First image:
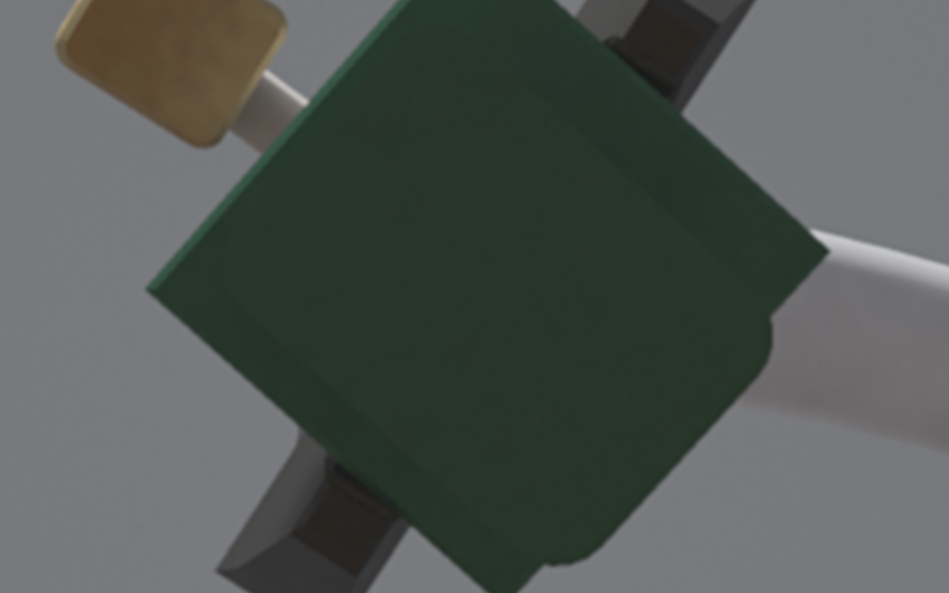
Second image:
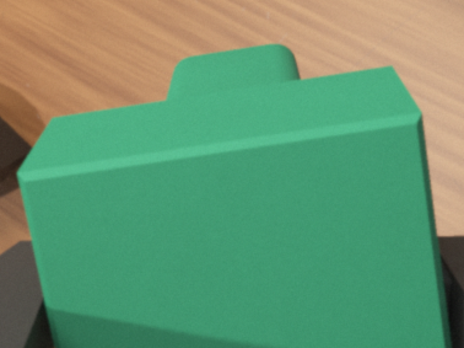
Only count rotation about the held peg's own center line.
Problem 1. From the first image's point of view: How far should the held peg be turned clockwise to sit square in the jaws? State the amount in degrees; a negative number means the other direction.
-9
